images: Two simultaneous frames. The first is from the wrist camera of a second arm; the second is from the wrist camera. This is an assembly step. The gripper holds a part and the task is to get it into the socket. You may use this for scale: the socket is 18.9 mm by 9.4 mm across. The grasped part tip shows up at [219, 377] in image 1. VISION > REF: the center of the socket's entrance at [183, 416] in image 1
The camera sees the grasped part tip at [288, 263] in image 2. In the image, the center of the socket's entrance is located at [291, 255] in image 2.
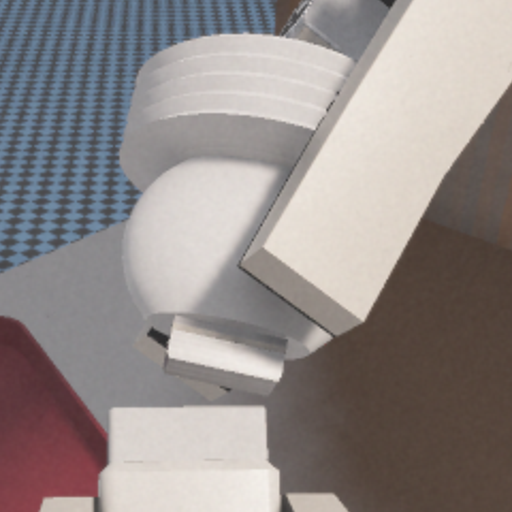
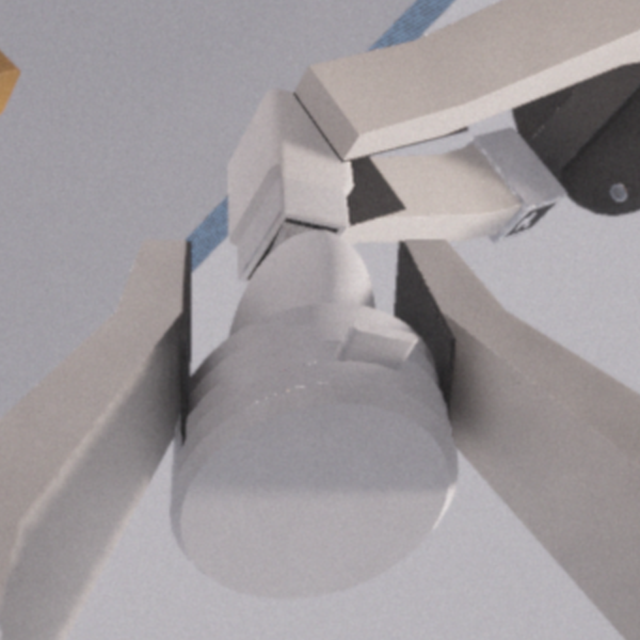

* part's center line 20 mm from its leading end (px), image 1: [242, 259]
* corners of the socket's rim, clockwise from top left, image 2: [287, 219], [337, 229], [295, 287], [248, 278]
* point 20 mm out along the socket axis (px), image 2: [298, 352]
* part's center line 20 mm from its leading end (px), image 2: [296, 349]
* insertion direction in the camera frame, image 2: [-0.01, -0.77, 0.63]
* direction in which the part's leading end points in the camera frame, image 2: [-0.01, -0.60, 0.80]
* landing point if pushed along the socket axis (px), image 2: [286, 232]
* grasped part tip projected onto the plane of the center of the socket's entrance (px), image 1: [220, 420]

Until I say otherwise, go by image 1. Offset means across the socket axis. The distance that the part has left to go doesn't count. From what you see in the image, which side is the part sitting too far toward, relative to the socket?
The right

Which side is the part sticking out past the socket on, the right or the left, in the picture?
right

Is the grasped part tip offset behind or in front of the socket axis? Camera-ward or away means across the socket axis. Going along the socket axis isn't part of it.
behind

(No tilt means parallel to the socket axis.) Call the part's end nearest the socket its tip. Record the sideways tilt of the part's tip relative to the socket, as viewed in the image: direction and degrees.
Left, 12°

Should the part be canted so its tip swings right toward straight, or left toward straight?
Right

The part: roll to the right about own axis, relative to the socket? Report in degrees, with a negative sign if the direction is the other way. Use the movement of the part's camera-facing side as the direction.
2

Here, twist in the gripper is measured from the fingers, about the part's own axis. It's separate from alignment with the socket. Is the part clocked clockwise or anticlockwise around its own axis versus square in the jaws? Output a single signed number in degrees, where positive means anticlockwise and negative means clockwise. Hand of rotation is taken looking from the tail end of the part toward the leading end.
-17

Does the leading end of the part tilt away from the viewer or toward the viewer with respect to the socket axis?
toward

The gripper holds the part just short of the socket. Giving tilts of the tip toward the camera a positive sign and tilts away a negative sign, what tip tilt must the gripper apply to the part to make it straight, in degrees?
-6°
